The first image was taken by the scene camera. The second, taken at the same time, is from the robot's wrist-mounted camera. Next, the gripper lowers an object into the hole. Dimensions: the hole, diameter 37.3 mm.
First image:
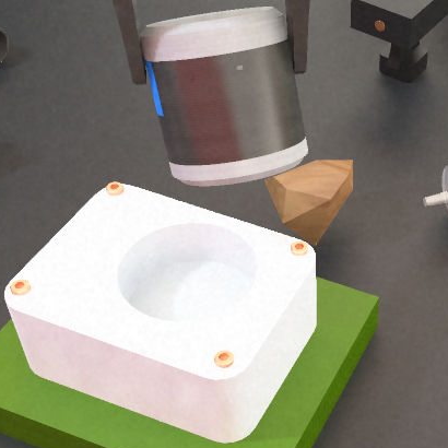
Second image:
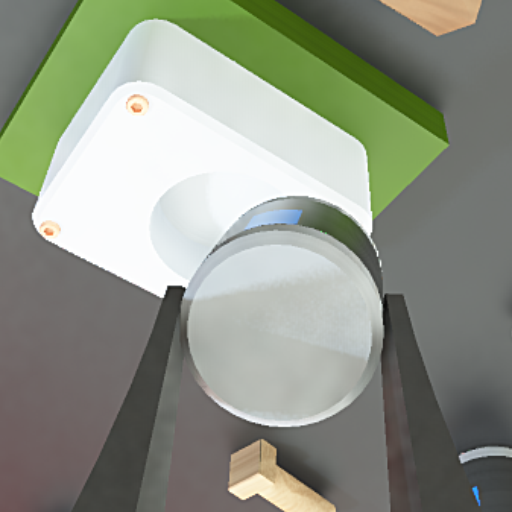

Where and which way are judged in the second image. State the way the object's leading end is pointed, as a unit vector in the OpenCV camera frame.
[0.12, -0.25, 0.96]
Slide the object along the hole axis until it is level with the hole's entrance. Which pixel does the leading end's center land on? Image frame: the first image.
[248, 237]
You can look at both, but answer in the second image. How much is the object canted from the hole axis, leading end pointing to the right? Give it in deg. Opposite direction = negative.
+6
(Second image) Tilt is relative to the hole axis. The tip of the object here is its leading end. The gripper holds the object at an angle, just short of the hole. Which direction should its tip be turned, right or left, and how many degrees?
Left, 6 degrees
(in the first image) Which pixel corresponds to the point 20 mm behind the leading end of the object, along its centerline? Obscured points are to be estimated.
[226, 93]
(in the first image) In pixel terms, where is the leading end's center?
[242, 168]
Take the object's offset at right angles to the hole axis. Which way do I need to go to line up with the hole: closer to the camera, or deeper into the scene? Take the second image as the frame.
Deeper into the scene.
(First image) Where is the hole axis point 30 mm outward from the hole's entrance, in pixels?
[175, 186]
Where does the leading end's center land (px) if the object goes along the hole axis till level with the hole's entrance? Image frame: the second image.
[298, 203]
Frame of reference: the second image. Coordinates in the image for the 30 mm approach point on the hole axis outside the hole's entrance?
[216, 323]
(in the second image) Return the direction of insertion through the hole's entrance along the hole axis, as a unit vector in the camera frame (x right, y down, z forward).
[0.04, -0.68, 0.73]
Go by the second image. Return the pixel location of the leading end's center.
[297, 277]
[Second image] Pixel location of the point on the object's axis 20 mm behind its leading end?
[289, 303]
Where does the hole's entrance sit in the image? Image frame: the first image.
[188, 269]
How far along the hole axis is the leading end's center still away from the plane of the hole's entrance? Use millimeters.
25.4 mm
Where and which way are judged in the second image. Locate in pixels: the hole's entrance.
[226, 234]
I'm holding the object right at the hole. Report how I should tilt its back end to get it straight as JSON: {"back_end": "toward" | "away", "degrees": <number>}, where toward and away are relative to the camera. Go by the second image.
{"back_end": "away", "degrees": 28}
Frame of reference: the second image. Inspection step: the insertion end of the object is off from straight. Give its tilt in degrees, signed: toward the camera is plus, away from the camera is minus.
-28°
